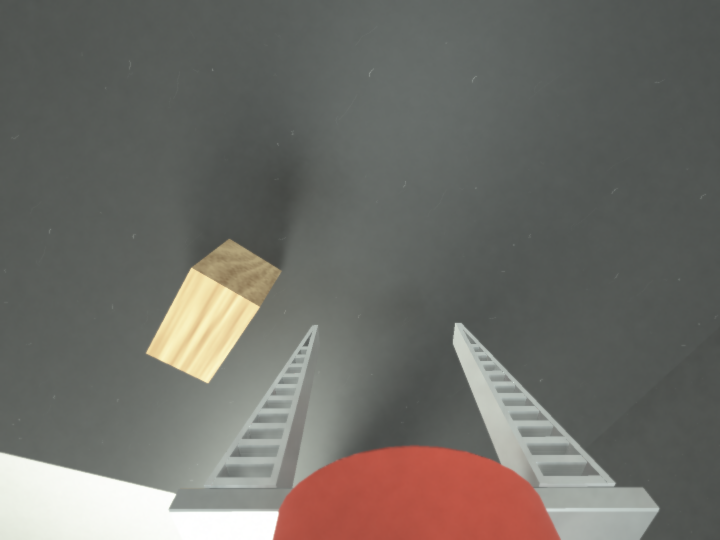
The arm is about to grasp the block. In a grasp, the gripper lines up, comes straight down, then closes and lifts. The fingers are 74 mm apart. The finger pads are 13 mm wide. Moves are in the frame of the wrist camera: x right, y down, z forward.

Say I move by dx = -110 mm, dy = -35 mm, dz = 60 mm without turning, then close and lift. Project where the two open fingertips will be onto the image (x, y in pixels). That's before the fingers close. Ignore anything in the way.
(183, 271) and (280, 269)

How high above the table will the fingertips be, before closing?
14 mm

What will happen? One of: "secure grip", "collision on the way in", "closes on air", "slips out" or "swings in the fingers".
secure grip
